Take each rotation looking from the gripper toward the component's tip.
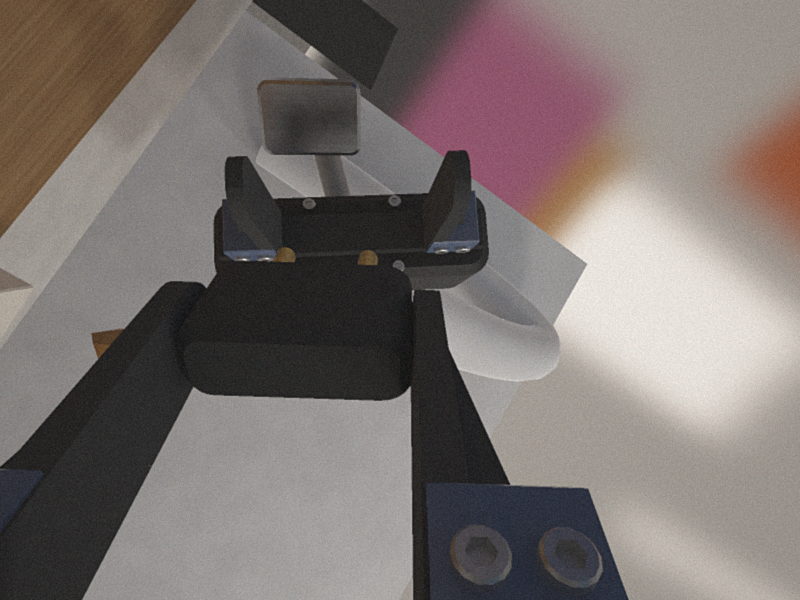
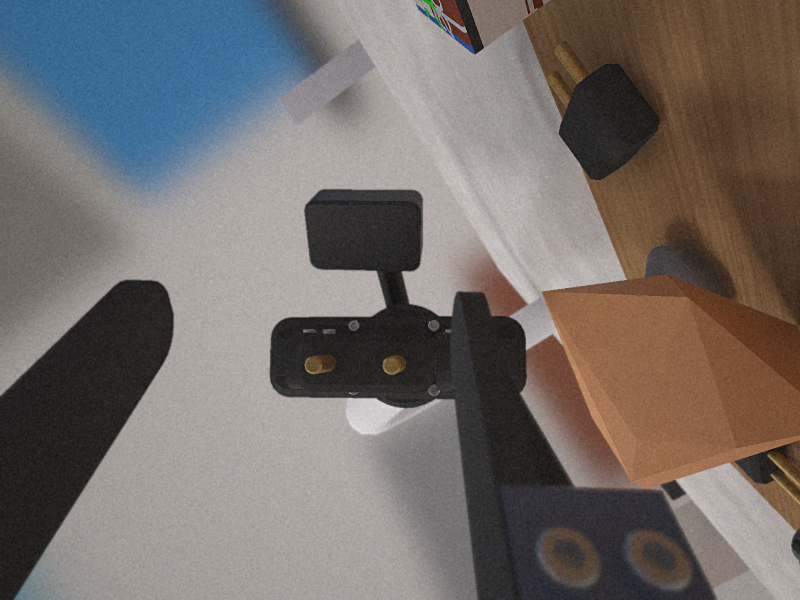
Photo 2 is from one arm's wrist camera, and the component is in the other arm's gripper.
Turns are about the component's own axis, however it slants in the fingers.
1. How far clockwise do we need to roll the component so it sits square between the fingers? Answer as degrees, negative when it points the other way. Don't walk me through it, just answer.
0.0
